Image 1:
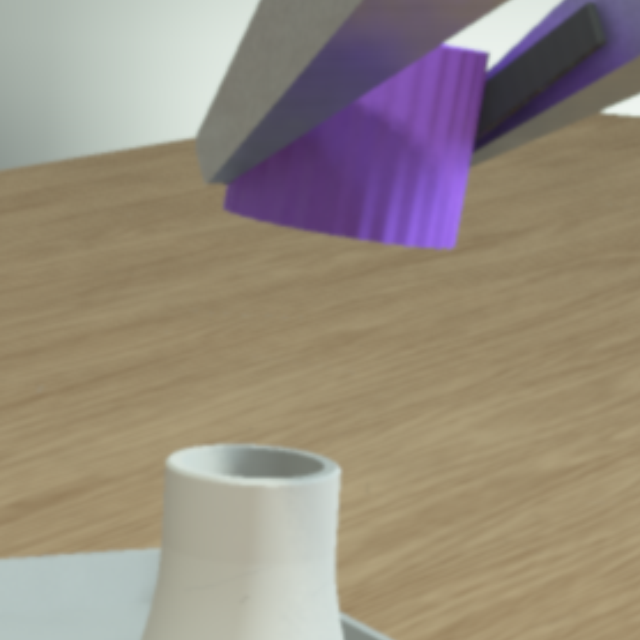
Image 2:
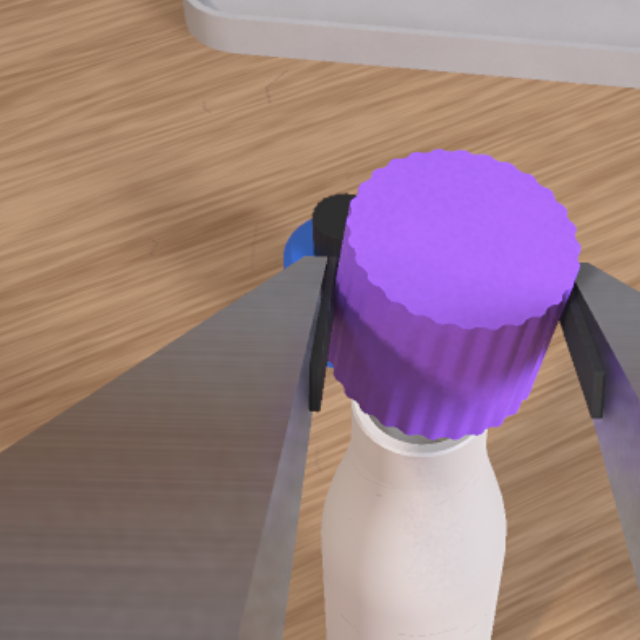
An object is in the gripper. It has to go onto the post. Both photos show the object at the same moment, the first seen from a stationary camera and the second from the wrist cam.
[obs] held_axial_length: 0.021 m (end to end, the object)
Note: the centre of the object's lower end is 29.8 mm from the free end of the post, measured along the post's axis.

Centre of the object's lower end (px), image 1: x=338, y=227
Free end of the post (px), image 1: x=252, y=462
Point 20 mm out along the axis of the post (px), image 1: x=262, y=294
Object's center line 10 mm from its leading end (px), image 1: x=354, y=137
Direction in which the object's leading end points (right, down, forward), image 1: [-0.15, 0.97, 0.21]
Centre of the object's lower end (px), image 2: x=431, y=348
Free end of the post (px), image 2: x=420, y=395
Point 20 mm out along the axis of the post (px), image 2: x=425, y=310
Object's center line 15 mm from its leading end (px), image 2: x=453, y=271
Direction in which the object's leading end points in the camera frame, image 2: [-0.13, 0.64, 0.75]
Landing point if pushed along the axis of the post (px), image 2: x=423, y=477
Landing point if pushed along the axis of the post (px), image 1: x=322, y=487

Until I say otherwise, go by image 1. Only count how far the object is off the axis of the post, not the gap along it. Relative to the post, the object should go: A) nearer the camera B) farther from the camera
B

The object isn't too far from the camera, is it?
No, it isn't.

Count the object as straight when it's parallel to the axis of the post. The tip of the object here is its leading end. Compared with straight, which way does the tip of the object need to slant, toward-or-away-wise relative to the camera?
Away from the camera

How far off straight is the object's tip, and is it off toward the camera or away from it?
4°, toward the camera

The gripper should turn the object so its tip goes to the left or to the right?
So the tip goes to the right.

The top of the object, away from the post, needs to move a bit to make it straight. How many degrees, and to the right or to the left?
7° to the left
